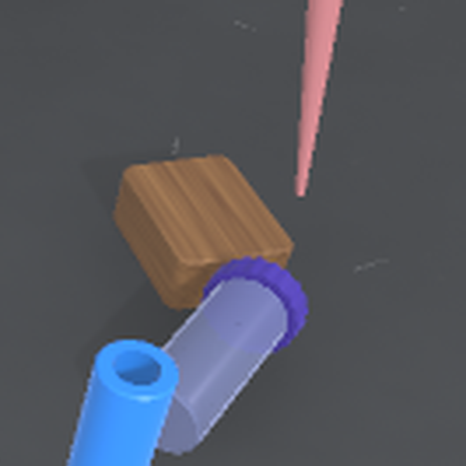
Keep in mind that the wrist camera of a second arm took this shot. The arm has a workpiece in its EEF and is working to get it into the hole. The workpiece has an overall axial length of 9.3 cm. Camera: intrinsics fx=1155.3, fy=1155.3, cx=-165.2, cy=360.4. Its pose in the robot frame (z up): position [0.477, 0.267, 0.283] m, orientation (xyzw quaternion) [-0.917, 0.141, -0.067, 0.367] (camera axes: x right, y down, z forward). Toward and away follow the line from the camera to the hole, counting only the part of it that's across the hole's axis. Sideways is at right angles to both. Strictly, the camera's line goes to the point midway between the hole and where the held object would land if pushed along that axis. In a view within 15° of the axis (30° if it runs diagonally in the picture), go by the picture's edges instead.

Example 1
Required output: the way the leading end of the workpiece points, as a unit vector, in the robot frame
[0.14, -0.13, -0.98]
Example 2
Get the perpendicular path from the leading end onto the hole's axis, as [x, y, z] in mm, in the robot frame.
[-37.7, -19.5, 0.0]
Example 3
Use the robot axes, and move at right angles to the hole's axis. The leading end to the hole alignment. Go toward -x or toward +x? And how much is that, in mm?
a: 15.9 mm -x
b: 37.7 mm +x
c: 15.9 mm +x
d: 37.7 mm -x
d
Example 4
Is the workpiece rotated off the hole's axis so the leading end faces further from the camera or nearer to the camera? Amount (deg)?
0 deg
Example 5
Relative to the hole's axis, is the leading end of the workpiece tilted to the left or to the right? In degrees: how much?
right, 11 deg
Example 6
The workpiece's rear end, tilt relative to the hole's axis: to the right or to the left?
left
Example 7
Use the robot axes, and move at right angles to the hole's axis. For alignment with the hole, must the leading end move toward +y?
no
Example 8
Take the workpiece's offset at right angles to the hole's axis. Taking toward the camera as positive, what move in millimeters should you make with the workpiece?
39.9 mm
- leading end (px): (300, 193)
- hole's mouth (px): (137, 367)
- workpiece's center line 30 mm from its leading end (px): (322, 20)
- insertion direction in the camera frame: [-0.02, 0.69, 0.72]
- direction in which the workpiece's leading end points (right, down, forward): [0.16, 0.74, 0.65]
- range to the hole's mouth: 17.8 cm
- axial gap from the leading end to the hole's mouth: 9.8 mm
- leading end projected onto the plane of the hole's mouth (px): (282, 239)
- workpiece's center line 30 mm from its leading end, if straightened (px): (365, 26)
